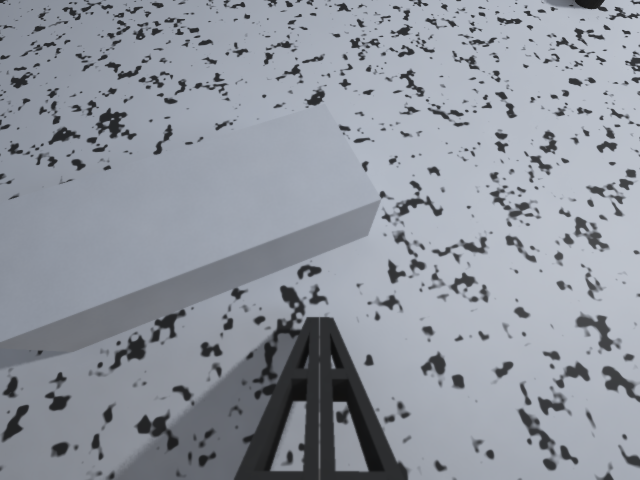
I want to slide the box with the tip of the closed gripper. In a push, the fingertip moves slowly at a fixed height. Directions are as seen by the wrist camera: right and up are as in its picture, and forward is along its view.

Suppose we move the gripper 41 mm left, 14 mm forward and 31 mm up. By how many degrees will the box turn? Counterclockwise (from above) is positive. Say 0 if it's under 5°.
0

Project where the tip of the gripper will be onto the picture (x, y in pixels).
(225, 242)
